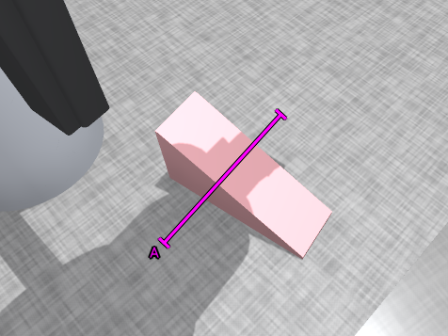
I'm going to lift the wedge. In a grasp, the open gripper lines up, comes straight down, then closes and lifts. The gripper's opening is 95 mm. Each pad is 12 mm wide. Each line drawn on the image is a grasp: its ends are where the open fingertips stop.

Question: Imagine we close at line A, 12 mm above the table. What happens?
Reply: It's held firmly, and lifts cleanly.
